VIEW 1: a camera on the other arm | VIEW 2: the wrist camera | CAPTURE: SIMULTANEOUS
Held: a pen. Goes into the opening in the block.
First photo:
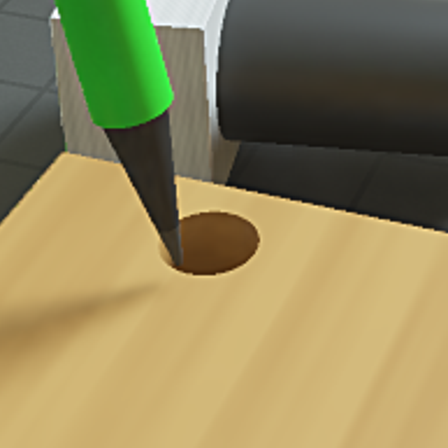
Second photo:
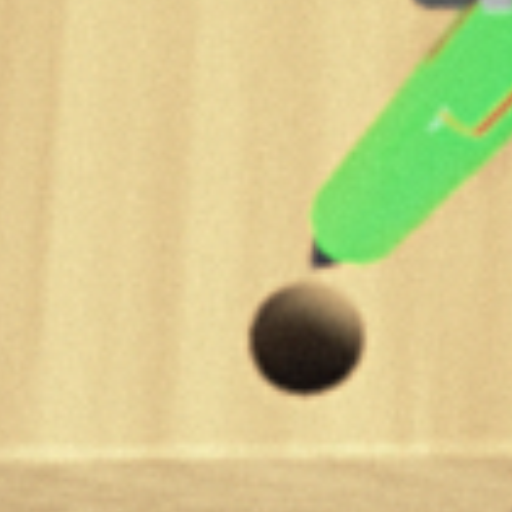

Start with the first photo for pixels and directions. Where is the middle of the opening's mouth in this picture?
(209, 242)

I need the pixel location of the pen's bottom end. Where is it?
(178, 263)

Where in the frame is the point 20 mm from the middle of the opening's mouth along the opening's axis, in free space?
(199, 105)

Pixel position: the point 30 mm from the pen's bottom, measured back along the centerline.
(112, 41)

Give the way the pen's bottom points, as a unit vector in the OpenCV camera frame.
[0.17, 0.88, 0.44]

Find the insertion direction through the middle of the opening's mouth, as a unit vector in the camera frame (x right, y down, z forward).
[-0.02, 0.86, 0.50]

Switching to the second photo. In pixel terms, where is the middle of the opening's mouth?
(307, 338)

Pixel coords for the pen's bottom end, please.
(313, 266)

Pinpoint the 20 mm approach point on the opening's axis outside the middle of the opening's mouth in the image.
(305, 296)

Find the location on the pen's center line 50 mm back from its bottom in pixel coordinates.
(434, 133)

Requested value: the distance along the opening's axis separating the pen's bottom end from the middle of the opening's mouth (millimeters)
2.3 mm

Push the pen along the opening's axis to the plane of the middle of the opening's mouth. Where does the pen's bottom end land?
(313, 271)

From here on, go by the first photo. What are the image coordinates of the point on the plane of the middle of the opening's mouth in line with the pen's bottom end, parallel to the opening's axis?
(180, 278)

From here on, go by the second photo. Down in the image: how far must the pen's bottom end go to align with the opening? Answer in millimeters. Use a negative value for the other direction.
7.1

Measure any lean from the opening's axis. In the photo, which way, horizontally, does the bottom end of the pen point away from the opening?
Left

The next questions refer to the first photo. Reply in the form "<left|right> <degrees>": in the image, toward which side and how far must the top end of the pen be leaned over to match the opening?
right 10

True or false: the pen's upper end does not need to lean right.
false

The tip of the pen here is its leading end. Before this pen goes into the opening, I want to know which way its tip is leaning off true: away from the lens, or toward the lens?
Toward the lens

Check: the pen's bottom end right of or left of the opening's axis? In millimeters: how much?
Left, 3.7 mm

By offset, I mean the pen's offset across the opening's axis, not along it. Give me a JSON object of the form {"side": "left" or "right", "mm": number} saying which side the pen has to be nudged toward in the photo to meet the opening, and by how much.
{"side": "right", "mm": 3.7}
